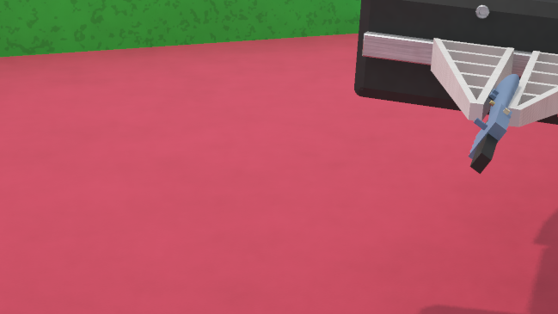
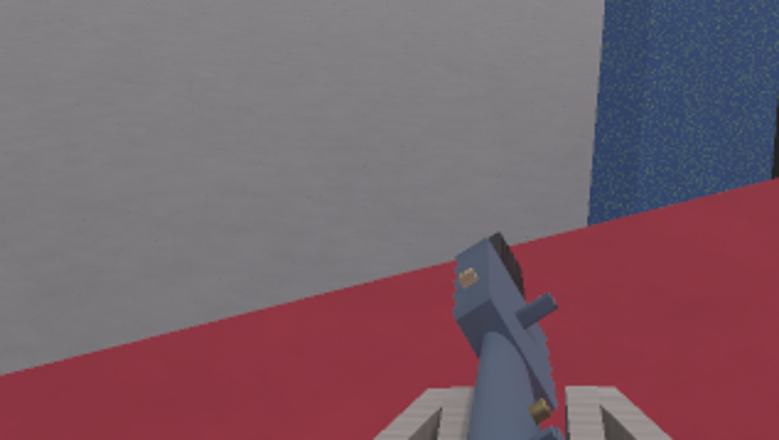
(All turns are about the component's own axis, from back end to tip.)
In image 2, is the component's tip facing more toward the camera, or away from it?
Away
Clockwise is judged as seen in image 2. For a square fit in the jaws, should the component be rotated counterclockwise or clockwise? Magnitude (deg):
Clockwise, 31°
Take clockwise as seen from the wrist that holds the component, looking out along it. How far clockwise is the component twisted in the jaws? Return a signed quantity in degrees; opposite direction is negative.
-31
